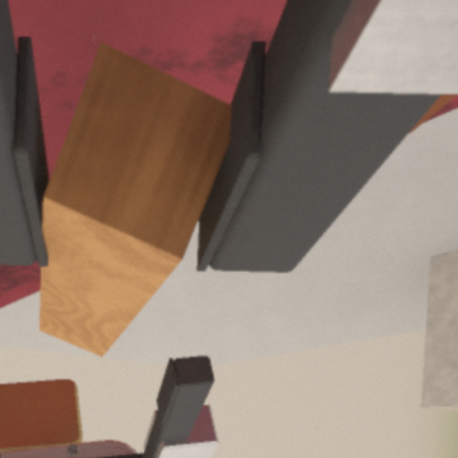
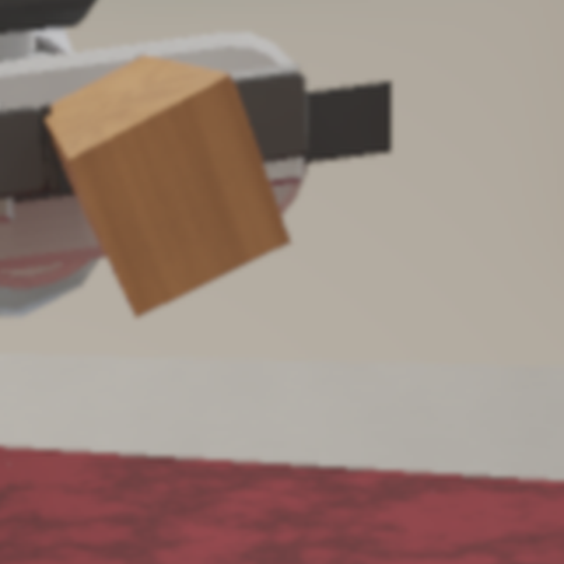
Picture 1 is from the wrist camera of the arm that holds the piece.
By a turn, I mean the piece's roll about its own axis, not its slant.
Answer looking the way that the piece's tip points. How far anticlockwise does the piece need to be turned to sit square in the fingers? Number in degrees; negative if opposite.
20
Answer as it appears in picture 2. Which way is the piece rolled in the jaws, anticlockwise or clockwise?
Anticlockwise
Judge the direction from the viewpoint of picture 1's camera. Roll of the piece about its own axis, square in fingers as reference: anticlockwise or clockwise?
Clockwise
